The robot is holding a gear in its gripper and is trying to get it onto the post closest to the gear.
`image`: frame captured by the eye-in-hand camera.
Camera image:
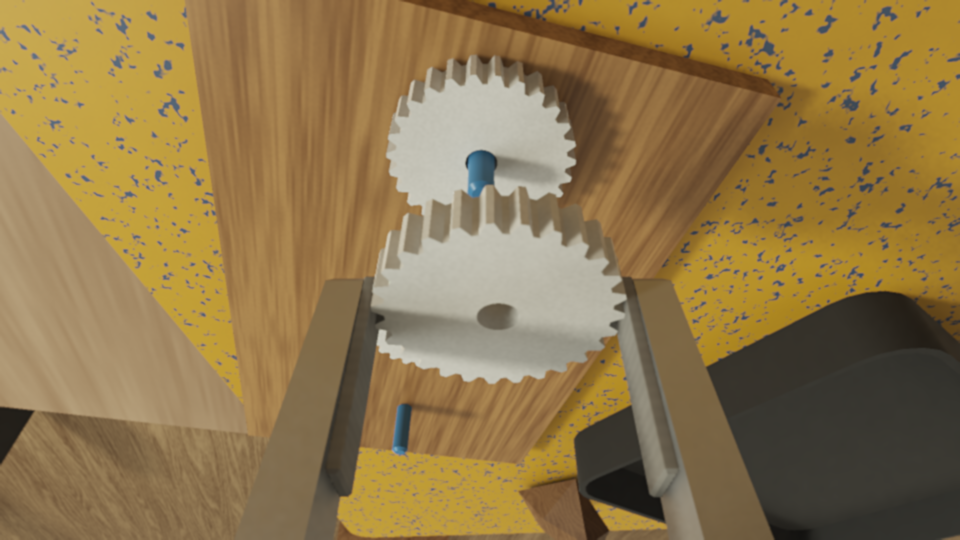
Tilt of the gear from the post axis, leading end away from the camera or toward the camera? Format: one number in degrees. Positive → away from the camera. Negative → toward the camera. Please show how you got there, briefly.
If it were straight, the gear would be seen about 48° from end-on
It's seen about 48° from end-on
Its back end leans 48 - 48 = 0°
Answer: 0
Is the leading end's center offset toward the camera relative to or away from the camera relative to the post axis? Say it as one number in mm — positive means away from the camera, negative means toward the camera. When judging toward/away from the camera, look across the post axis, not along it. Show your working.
Leading end at [497, 278], post at [481, 194]
Gap along the axis ≈ 22.3 mm
Pushed straight on, it lands at [495, 191]
Its miss has a component of 3.3 px toward the camera
Scale that way ≈ 4.11 px/mm
Offset = 3.3 / 4.11 = 0.8 mm
Answer: -0.8
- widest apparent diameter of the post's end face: 18 px
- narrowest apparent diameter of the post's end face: 14 px
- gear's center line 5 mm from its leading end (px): [498, 302]
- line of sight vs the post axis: 39 deg
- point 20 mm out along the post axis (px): [480, 271]
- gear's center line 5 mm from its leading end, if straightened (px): [498, 302]
